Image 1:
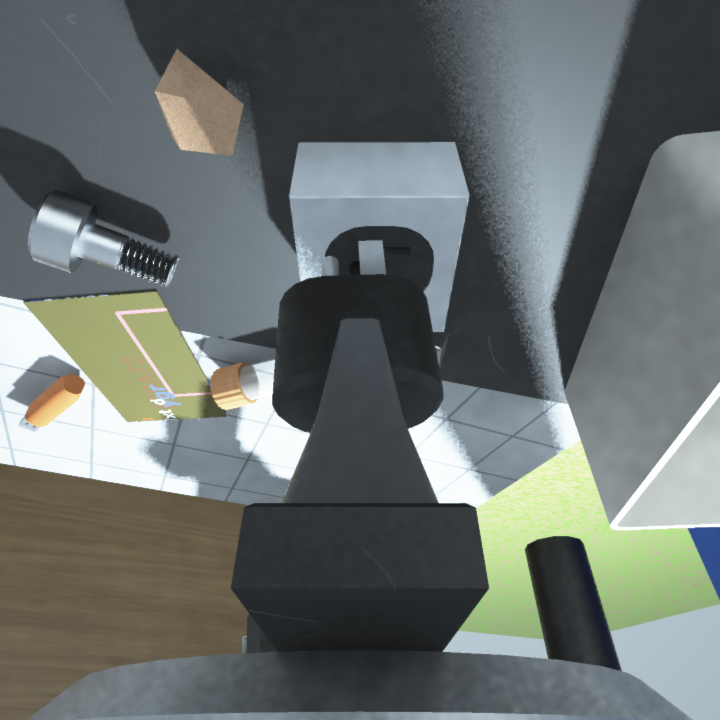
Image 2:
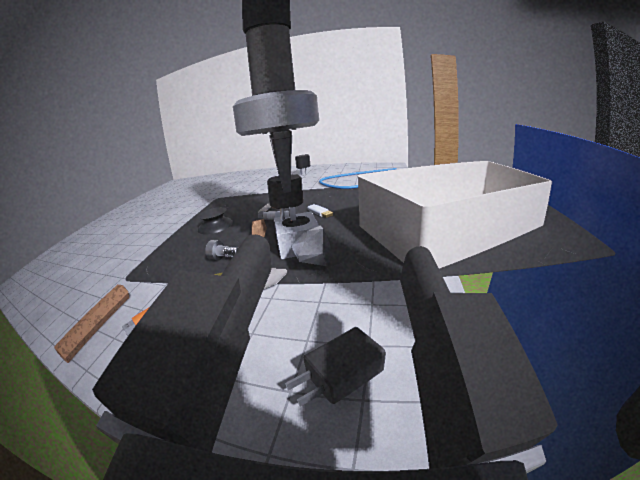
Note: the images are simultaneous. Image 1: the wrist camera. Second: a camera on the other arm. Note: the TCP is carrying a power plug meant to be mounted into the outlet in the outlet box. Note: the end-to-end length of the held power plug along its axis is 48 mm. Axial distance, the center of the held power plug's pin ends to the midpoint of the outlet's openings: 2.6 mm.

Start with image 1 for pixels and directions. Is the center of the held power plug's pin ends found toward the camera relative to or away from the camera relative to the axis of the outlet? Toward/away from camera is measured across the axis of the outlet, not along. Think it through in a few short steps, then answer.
Image 1: tip at (351, 260), outlet at (378, 269)
Image 2: tip at (288, 218), outlet at (295, 221)
Let g be the gap along the axis, d the offset away from image 1's camera, and s the offset to the right in image 1
s ≈ -7.7 mm
In image 1 it looks -2.6 mm out along the axis: 0.63 g + 0.78 d + 0.03 s = -2.6
In image 2 it looks 4.0 mm out along the axis: 0.93 g - 0.37 d + 0.04 s = 4.0
Solving: g = 2.6 mm, d = -5.1 mm
Answer: Toward

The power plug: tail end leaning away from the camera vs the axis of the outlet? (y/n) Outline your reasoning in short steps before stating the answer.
Tip at (351, 260)
10 mm back along its center line: (352, 286)
If it were straight, that would be at (350, 284)
The difference has a component of 1.6 px away from the camera
At about 2.91 px/mm, that's 1.6 / 2.91 = 0.5 mm
Its tail end leans asin(0.5 / 10) = 3° that way, so its tip points toward the camera
Answer: Yes

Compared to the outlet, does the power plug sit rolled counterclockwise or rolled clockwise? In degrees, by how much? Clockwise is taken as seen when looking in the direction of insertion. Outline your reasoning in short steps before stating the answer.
Across its tip, its midline runs from (321, 261) to (380, 260)
Matched to the outlet, that would run from (321, 261) to (380, 260)
So it's rolled about 0°
Answer: 0°
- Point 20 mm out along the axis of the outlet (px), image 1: (380, 318)
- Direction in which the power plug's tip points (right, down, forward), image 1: [-0.04, -0.80, 0.60]
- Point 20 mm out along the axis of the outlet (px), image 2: (293, 204)
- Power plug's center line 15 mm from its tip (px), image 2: (286, 206)
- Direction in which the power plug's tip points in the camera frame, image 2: [0.04, 0.87, 0.49]
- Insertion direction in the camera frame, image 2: [0.09, 0.89, 0.45]
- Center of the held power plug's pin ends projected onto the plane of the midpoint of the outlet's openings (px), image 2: (288, 220)
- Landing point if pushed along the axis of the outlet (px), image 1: (351, 255)
